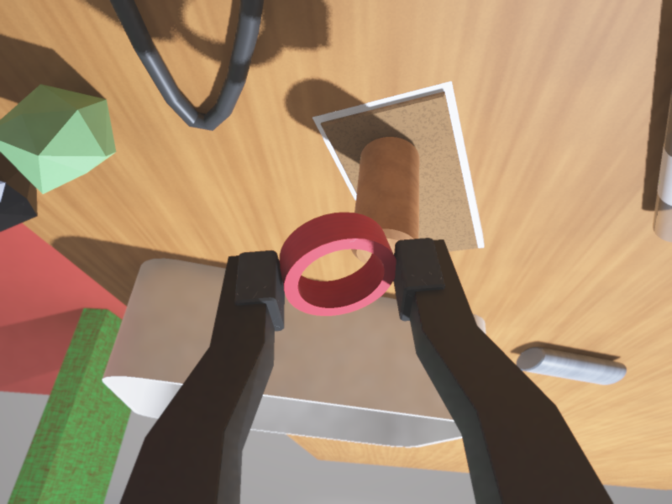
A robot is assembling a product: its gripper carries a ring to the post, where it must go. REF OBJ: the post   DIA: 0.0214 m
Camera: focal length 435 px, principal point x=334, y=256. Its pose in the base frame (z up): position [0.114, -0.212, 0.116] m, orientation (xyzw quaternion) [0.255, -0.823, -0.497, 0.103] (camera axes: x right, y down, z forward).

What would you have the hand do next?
Swing the ring's rear end 19° left and 10° away from the camera, pivoting on its leading end. Shift the ring 1.44 cm right and 1.95 cm away from the camera. Then guide it straight on.
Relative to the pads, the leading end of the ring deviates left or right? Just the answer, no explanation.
Left
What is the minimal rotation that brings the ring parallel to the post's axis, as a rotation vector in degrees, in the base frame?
[-18, 11, 2]
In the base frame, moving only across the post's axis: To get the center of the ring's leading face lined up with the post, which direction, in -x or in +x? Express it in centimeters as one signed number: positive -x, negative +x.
2.25
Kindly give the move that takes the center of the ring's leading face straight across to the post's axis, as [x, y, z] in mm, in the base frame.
[-22.5, 8.9, 1.7]
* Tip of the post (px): x=384, y=254
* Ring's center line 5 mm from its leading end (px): x=337, y=267
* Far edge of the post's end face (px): x=381, y=268
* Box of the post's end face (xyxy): [356, 238, 412, 268]
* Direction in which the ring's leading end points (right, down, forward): [-0.22, -0.71, 0.66]
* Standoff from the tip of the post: 1.42 cm
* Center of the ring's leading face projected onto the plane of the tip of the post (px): x=338, y=211
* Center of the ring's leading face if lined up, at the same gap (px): x=381, y=294
